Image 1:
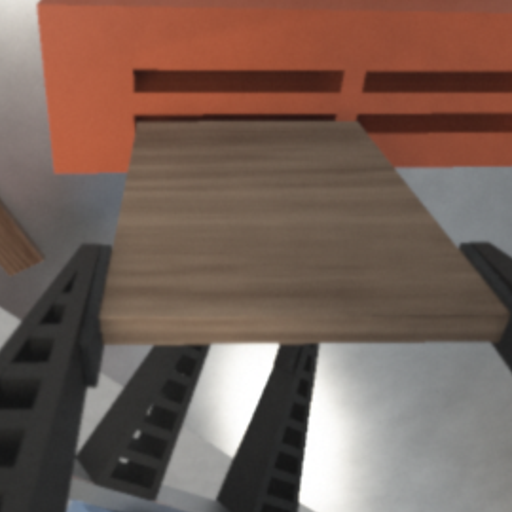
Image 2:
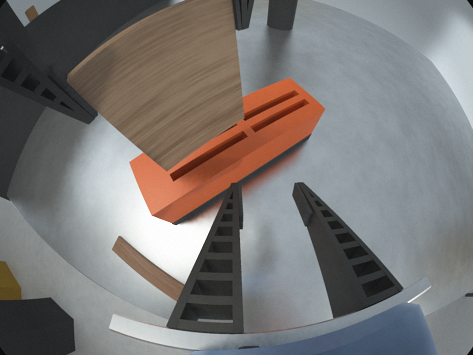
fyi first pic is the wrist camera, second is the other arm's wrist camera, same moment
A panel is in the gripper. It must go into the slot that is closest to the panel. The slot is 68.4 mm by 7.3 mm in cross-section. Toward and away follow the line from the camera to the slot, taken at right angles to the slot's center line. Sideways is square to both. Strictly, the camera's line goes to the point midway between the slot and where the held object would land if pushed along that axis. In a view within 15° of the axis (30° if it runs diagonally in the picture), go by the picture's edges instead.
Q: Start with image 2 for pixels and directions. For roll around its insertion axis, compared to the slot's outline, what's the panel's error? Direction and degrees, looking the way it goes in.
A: Counterclockwise 2°
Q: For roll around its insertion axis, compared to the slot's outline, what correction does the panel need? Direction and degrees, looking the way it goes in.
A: Clockwise 2°
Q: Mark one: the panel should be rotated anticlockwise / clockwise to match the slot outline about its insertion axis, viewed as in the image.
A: clockwise
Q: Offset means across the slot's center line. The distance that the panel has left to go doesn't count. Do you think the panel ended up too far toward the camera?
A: No
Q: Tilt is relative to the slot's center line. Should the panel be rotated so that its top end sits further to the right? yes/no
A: yes
